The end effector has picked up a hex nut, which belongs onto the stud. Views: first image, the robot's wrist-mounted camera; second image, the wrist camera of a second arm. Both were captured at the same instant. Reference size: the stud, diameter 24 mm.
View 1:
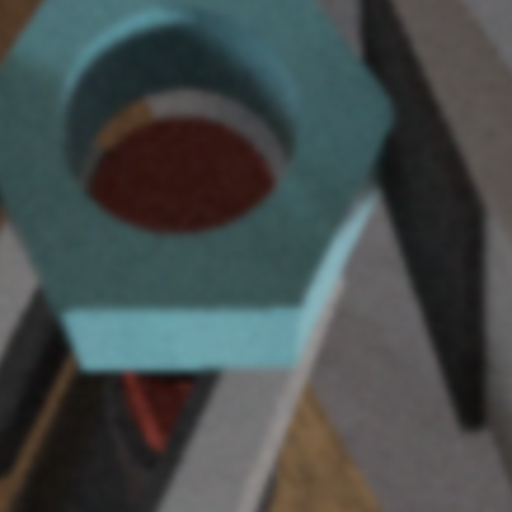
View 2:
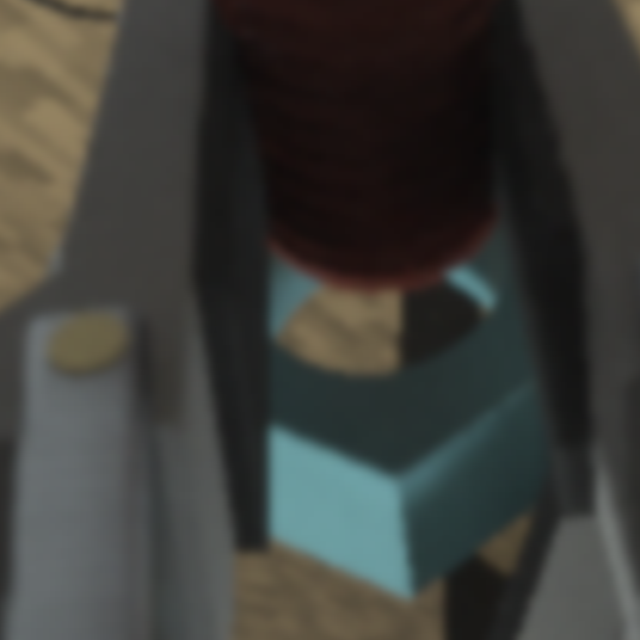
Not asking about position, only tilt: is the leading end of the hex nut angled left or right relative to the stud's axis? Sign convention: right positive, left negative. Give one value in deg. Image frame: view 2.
-0.3
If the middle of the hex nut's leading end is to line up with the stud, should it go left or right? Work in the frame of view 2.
right
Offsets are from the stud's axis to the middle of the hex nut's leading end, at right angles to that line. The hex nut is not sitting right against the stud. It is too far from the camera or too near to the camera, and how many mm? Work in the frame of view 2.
Too near to the camera, by 1.4 mm.
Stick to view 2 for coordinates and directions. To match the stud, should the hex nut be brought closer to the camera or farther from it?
Farther
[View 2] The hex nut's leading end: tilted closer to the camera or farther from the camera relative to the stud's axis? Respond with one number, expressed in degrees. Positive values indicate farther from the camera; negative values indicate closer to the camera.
1.1
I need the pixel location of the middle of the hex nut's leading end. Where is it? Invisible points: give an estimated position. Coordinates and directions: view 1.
[185, 190]
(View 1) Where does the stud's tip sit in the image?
[183, 202]
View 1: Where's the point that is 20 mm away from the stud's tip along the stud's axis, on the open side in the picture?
[179, 131]
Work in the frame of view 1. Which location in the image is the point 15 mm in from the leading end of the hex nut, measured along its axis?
[180, 136]
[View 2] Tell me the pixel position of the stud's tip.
[379, 184]
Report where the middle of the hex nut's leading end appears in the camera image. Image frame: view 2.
[373, 250]
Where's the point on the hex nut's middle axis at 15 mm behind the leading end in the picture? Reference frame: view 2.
[384, 342]
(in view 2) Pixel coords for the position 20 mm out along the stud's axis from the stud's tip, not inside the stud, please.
[392, 309]
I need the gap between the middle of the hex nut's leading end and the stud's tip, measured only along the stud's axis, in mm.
8.0
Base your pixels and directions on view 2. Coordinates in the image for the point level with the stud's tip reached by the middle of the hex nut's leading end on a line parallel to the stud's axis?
[367, 198]
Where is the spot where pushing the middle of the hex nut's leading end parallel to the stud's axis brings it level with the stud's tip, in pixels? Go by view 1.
[187, 216]
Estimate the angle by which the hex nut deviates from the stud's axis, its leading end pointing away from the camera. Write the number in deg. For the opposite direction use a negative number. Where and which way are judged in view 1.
0.7
